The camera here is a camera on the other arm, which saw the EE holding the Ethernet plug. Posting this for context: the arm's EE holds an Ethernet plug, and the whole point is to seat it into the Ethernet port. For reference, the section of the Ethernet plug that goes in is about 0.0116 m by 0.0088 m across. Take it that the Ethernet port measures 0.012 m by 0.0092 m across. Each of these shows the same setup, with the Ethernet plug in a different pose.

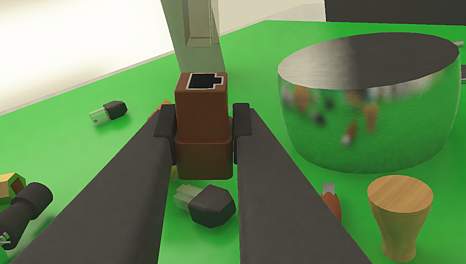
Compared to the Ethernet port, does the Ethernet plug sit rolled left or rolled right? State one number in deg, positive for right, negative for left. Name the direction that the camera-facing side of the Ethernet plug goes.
0

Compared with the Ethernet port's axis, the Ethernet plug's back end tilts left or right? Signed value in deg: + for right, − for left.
0
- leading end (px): (199, 41)
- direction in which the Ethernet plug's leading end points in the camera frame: [0.01, 0.87, 0.49]
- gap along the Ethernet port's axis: 12 mm

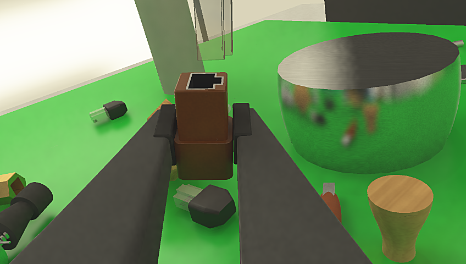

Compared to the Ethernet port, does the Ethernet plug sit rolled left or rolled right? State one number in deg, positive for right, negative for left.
5

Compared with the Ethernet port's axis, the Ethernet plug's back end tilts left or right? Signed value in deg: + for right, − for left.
0
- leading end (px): (210, 53)
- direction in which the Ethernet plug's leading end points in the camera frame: [0.01, 0.87, 0.48]
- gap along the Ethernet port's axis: 11 mm

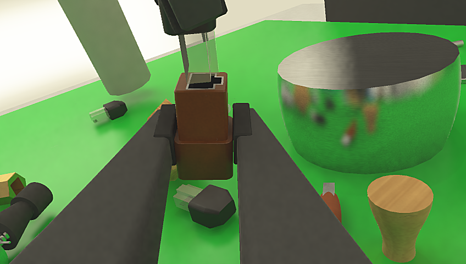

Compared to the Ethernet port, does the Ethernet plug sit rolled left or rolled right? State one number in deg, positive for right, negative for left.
2

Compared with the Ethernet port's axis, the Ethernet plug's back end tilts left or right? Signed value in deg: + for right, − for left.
-5
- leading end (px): (199, 73)
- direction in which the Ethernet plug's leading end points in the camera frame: [0.08, 0.79, 0.60]
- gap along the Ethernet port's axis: 3 mm

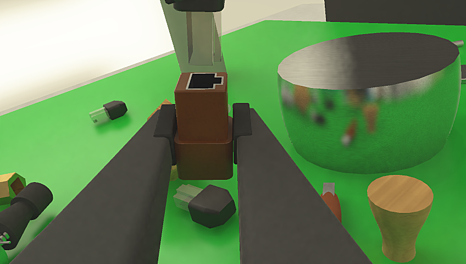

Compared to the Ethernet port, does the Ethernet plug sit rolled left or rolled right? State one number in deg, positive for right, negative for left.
0

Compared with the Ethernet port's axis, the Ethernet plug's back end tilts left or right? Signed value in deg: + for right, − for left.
1
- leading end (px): (202, 58)
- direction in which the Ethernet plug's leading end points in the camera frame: [-0.02, 0.86, 0.52]
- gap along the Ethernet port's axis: 6 mm

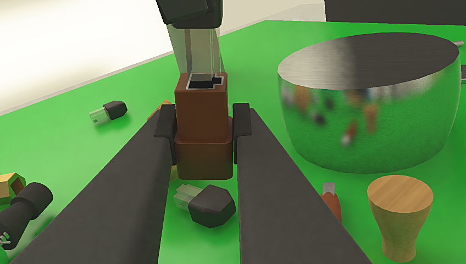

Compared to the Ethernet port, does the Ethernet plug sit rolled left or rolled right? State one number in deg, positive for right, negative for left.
0

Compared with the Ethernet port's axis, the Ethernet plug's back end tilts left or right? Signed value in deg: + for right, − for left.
0
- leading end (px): (201, 74)
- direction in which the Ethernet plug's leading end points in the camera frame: [0.01, 0.88, 0.48]
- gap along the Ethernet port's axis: 2 mm

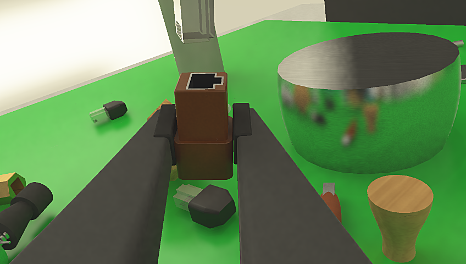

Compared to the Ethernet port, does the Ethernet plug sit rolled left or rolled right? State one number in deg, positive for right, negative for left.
17

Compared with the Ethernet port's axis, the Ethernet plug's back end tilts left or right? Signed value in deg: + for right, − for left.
0
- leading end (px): (192, 37)
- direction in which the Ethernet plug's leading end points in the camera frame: [0.01, 0.87, 0.49]
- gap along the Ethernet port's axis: 14 mm

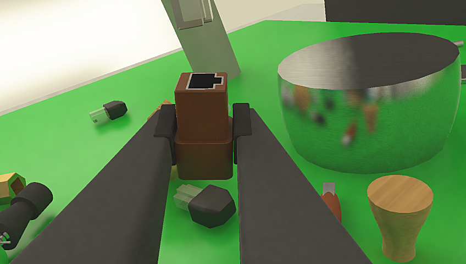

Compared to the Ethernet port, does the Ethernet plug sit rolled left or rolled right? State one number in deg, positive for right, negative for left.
0

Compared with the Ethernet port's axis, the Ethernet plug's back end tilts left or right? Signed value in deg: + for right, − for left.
-9
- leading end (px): (192, 23)
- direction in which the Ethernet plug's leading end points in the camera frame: [0.18, 0.87, 0.46]
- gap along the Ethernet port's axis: 17 mm

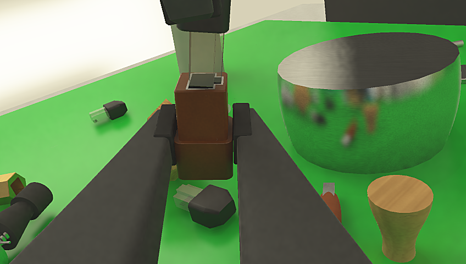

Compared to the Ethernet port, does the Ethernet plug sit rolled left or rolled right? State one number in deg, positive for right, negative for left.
3

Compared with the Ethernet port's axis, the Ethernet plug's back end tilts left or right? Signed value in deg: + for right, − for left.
5
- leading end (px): (201, 78)
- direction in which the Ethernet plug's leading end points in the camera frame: [-0.07, 0.87, 0.49]
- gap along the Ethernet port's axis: 2 mm
